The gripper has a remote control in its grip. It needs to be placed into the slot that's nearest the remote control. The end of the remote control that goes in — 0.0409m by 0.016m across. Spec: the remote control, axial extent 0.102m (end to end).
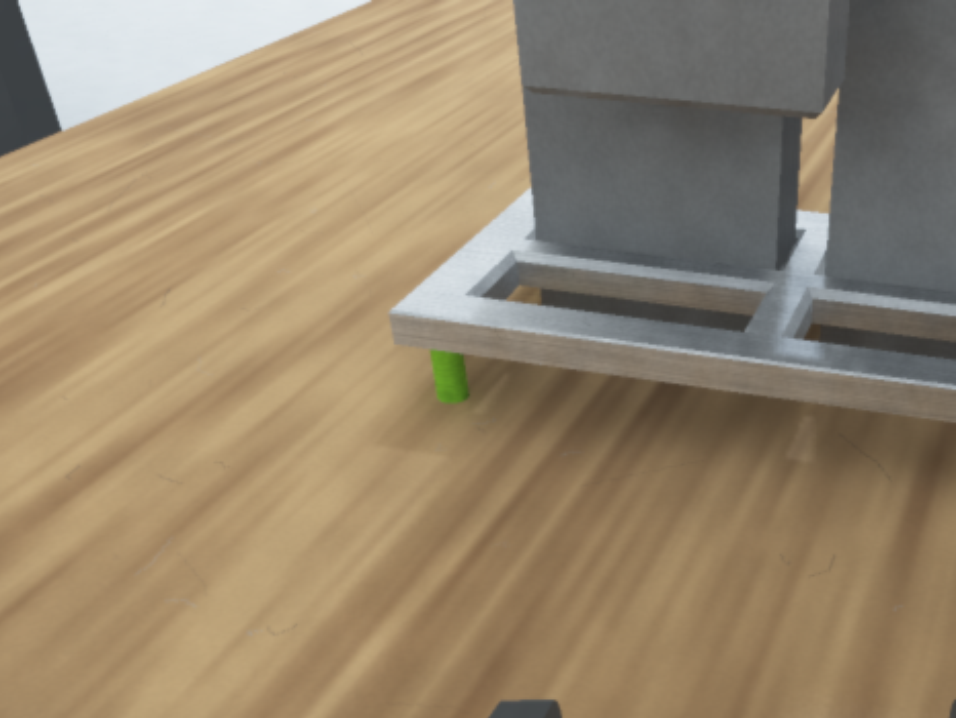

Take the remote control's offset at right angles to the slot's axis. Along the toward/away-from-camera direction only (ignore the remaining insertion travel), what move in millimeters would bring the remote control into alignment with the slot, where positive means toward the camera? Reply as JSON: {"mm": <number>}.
{"mm": -2}
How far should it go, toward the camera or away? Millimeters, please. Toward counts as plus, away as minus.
-2 mm
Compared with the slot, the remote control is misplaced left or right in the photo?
Right
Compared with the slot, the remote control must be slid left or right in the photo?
Left
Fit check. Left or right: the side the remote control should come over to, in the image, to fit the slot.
Left
